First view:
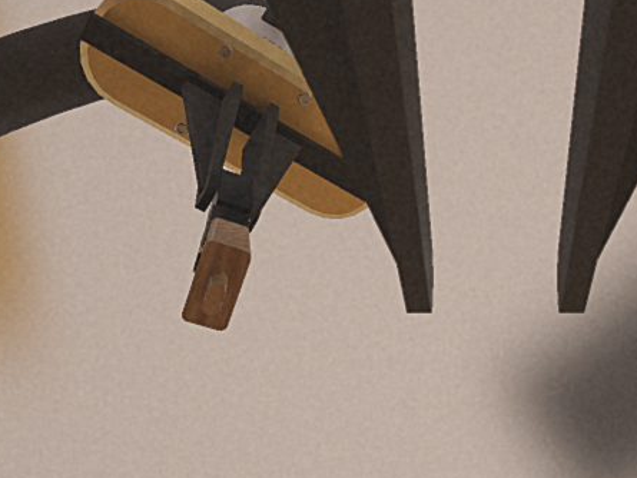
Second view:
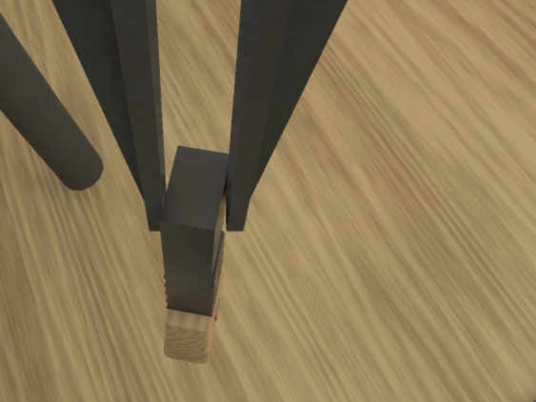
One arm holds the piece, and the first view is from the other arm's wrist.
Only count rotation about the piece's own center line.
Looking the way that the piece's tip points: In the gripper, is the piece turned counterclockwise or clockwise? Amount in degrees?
11 degrees clockwise
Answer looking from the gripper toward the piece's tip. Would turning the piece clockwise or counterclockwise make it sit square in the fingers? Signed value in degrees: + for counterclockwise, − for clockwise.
11
